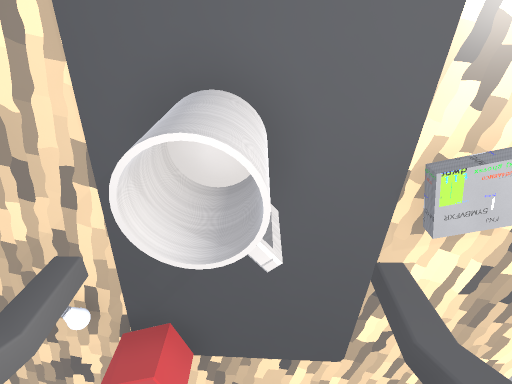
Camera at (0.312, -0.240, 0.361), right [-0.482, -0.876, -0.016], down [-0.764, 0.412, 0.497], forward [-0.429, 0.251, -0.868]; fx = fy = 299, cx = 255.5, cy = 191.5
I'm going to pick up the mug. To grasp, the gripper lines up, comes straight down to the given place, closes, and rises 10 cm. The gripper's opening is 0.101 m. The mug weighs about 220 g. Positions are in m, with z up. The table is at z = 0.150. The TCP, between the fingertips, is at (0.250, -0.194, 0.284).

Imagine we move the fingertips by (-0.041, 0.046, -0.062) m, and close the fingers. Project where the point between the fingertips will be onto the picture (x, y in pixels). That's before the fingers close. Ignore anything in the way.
(209, 265)

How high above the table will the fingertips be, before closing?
0.071 m

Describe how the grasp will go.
A finger catches its edge, and pushes it aside.

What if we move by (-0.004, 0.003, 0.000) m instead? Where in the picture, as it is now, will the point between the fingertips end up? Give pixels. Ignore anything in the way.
(228, 279)

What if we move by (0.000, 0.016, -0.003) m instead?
(193, 277)

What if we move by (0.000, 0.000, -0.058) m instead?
(239, 189)

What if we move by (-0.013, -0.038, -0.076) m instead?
(311, 163)

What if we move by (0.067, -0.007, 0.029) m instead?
(32, 115)

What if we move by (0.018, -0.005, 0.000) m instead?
(213, 226)

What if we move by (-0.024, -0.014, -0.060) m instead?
(284, 210)
